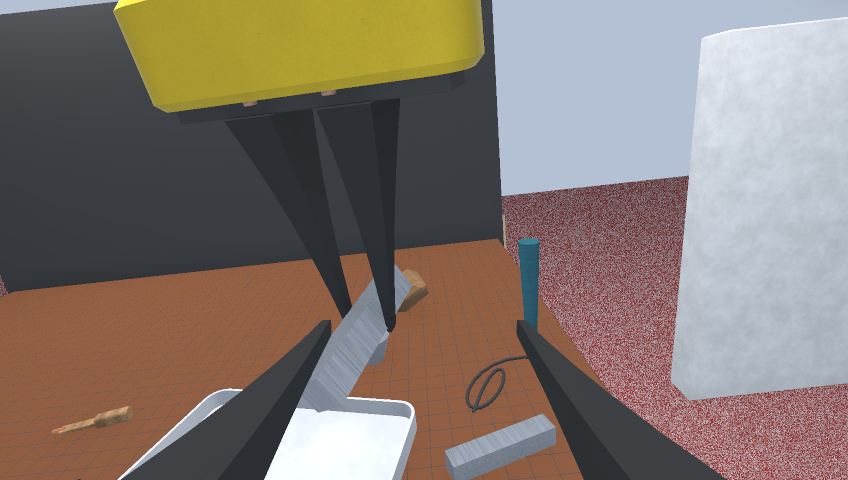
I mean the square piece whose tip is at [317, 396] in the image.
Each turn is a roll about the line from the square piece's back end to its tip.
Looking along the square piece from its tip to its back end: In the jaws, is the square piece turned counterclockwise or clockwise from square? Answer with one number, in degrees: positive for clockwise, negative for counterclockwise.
-28
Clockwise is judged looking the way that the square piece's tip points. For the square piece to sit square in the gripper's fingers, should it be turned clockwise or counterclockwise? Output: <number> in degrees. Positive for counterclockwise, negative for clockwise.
28
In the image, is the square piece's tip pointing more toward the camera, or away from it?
toward
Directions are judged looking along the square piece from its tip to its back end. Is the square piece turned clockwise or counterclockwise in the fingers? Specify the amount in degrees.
counterclockwise, 28 degrees
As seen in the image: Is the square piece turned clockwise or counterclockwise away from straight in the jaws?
counterclockwise
